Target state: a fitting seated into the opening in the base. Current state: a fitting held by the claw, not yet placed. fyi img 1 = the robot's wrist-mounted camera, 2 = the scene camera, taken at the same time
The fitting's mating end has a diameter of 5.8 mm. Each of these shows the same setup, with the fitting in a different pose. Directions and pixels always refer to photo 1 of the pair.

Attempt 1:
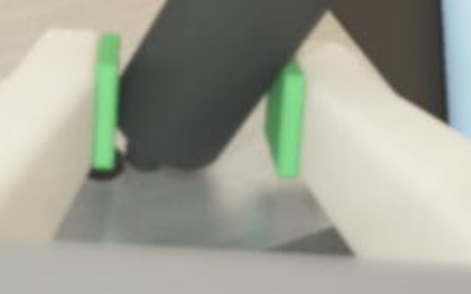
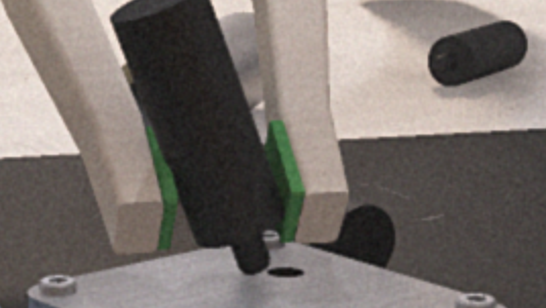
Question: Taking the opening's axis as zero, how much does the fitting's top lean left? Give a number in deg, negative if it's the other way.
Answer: -21

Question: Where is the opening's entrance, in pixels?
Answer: [101, 161]

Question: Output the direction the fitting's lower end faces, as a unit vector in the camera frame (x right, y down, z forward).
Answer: [-0.39, 0.66, 0.65]

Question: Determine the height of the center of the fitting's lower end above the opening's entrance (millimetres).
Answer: 1.0 mm

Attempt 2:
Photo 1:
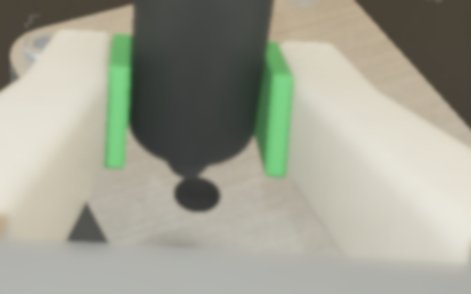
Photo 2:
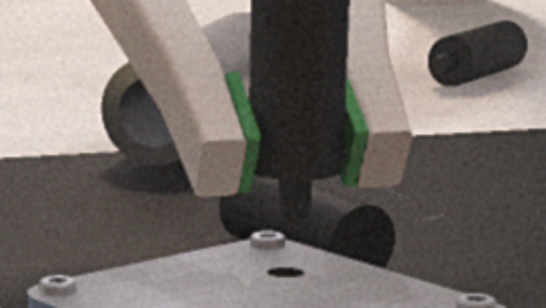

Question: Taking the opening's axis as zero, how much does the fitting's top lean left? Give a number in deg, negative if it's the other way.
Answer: 0

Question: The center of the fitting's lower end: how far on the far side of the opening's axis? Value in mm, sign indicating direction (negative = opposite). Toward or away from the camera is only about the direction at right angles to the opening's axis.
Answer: -3.0

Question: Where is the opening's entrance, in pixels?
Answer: [197, 194]

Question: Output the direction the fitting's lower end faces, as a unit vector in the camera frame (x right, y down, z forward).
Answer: [-0.03, 0.74, 0.67]

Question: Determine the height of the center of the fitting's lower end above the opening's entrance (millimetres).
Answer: 8.7 mm

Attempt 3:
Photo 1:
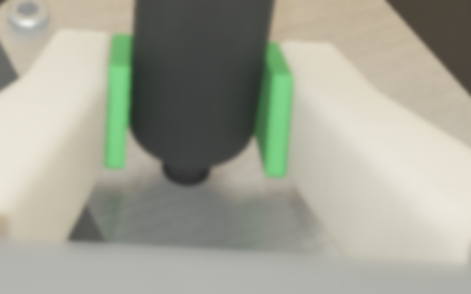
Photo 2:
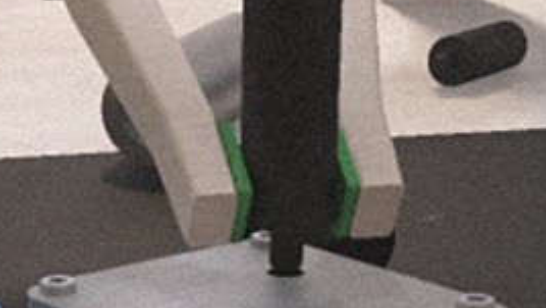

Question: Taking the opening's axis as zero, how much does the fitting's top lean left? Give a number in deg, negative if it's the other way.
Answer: 0

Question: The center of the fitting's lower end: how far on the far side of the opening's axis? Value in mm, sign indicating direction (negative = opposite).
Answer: 0.0

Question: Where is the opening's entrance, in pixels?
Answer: [186, 167]

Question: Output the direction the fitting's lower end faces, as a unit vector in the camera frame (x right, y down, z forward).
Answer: [-0.03, 0.72, 0.69]

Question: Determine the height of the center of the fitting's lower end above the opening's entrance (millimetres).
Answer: 0.6 mm

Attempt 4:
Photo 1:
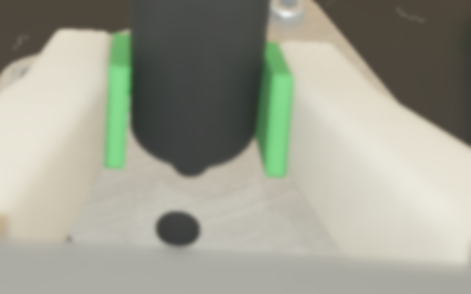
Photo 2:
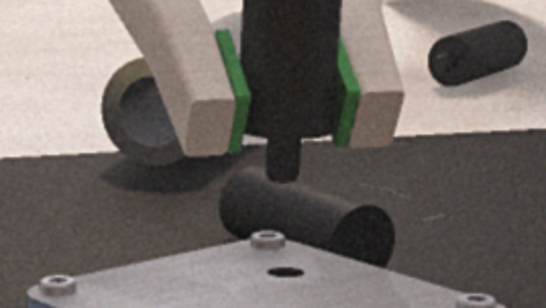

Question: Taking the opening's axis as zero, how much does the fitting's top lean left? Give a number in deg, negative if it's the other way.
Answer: +2

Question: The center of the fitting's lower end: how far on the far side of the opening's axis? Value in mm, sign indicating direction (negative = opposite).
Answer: -1.6

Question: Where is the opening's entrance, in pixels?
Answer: [178, 228]

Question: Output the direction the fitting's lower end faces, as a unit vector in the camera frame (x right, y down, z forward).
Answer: [0.01, 0.73, 0.69]

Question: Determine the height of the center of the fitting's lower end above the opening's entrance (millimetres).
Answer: 15.9 mm

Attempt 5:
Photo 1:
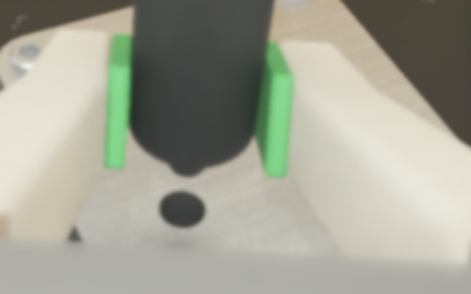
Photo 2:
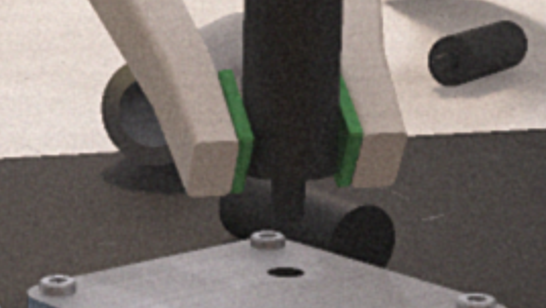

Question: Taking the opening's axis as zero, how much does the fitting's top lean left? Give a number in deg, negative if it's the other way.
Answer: 0

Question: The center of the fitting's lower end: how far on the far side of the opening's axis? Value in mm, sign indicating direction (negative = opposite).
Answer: 0.0

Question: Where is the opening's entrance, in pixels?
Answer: [182, 209]

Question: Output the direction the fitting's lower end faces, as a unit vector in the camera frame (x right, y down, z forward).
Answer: [-0.03, 0.72, 0.69]

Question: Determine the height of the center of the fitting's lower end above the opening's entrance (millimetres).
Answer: 9.3 mm

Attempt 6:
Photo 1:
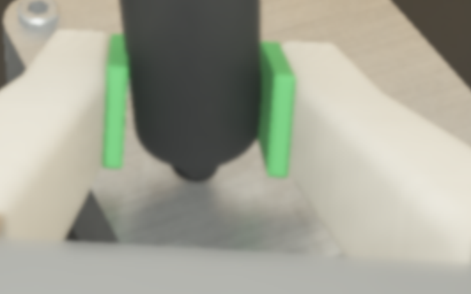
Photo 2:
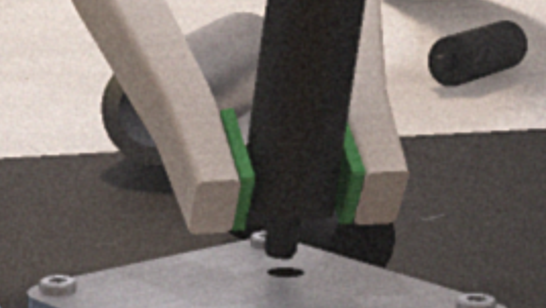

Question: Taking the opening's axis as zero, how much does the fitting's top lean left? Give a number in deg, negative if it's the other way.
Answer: +7

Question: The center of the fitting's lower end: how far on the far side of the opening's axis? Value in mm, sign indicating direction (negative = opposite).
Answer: -2.2

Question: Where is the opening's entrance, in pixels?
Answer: [194, 163]

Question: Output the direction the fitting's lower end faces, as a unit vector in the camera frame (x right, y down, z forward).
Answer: [0.09, 0.72, 0.69]

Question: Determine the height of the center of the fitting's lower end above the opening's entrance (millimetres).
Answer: 2.3 mm
